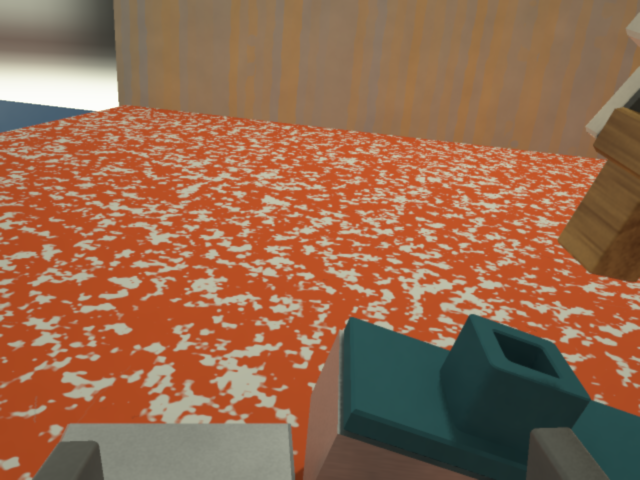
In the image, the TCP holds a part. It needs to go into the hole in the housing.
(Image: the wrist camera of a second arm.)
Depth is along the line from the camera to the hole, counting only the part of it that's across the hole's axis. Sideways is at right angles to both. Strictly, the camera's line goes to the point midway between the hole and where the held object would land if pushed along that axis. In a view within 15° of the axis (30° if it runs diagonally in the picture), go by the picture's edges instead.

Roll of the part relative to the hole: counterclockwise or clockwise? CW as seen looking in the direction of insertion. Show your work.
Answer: Across its tip, its midline runs from [578, 247] to [611, 278]
Matched to the hole, that would run from [584, 249] to [604, 276]
So it's rolled about 17° counterclockwise
=> counterclockwise
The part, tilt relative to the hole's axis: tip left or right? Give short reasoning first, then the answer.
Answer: Tip at [594, 262]
10 mm back along its center line: [618, 226]
If it were straight, that would be at [616, 225]
The difference has a component of 2.4 px right
At about 4.8 px/mm, that's 2.4 / 4.8 = 0.5 mm
Its rear end leans asin(0.5 / 10) = 3° that way, so its tip points left
=> left
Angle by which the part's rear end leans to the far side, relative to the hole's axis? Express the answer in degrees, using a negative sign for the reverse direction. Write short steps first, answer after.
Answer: If it were straight, the part would be seen about 79° from end-on
It's seen about 73° from end-on
Its rear end leans 79 - 73 = 6° to the near side, so its tip points to the far side
=> -6
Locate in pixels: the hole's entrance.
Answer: [526, 352]
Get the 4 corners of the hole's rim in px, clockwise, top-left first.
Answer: [493, 329], [542, 346], [562, 378], [508, 359]
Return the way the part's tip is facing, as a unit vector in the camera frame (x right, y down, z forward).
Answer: [-0.33, 0.83, 0.45]
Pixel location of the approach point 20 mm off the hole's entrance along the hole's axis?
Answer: [564, 288]
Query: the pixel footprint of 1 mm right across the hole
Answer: 4.2
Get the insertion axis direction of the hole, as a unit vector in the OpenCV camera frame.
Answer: [-0.34, 0.87, 0.35]
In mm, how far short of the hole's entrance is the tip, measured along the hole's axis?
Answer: 29.4 mm
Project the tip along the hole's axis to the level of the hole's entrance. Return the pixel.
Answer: [534, 360]
